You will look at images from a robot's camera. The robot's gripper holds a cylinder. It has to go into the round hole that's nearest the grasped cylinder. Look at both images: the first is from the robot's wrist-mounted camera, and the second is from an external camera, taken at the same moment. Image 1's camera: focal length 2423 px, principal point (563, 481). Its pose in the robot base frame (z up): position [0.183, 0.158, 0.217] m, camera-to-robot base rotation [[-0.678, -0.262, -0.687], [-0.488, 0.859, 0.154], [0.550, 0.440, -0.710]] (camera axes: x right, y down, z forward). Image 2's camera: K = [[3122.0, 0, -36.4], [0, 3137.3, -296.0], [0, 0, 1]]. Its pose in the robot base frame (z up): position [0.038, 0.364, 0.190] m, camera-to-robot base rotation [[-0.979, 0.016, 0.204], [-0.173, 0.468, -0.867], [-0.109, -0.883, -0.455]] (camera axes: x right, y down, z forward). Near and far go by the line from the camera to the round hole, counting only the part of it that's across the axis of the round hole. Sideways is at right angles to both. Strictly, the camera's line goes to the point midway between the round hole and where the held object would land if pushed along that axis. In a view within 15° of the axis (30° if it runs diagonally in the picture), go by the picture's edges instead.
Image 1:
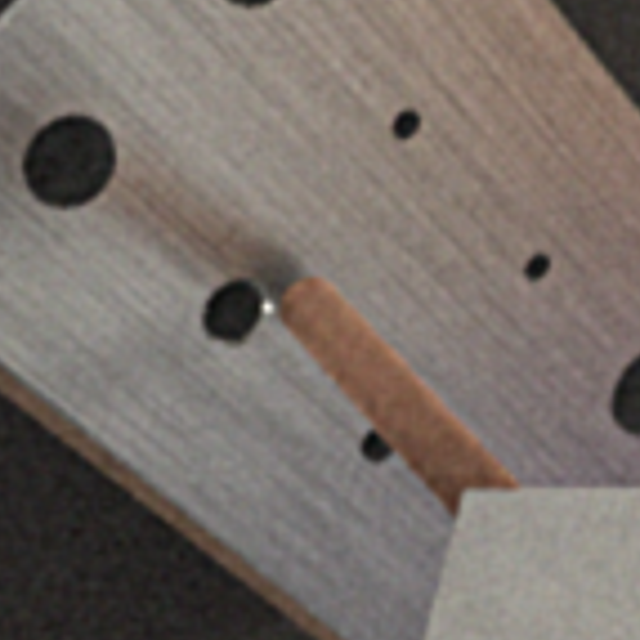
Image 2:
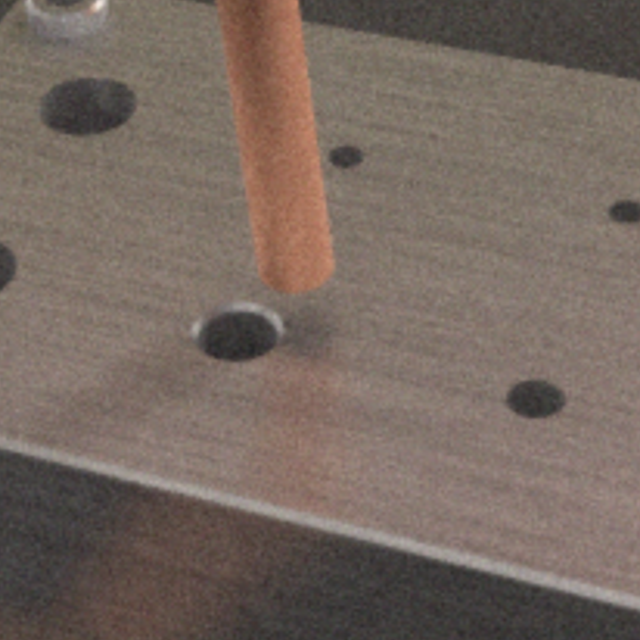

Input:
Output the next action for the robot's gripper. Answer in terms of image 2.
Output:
Tilt the cylinder's back end 3° to the right and 4° further from the camera, pivoting on its tip. Move the cylinder 4.5 mm to the left and 2.9 mm nearer to the camera. Then slide it straight in.
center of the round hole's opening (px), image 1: (236, 313)
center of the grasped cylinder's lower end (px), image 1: (308, 305)
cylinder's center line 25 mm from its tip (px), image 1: (438, 448)
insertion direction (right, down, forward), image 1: [-0.55, -0.44, 0.71]
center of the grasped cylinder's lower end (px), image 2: (295, 266)
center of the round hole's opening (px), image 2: (237, 331)
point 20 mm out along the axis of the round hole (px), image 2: (216, 95)
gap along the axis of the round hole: 3.0 mm
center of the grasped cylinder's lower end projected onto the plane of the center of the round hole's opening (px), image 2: (298, 300)
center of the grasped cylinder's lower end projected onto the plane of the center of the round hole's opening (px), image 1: (291, 291)
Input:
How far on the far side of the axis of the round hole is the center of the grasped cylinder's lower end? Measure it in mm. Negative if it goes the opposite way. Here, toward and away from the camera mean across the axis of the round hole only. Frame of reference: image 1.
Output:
3.0
